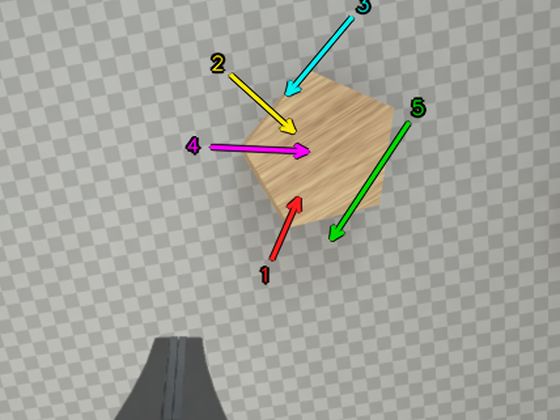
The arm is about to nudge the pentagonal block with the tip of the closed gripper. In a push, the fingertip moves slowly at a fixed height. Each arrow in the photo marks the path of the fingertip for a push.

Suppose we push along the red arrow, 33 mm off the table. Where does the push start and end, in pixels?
From (272, 258) to (298, 199)

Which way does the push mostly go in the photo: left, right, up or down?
up

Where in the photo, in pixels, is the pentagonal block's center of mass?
(314, 152)

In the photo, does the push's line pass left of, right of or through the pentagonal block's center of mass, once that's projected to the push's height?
Through it

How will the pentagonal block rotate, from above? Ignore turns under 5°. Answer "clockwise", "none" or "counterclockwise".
none
